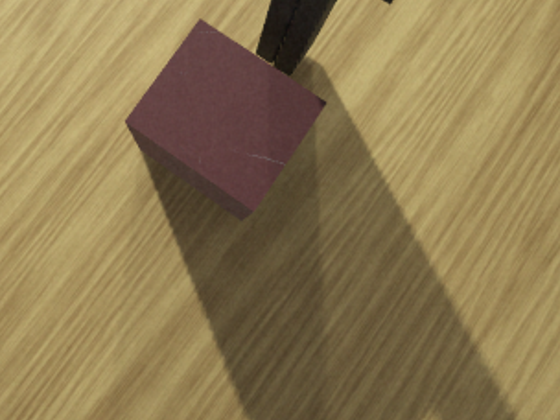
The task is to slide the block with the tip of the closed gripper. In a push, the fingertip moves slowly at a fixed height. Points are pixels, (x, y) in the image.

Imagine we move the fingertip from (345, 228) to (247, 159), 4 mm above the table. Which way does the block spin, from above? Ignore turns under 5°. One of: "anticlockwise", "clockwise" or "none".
none
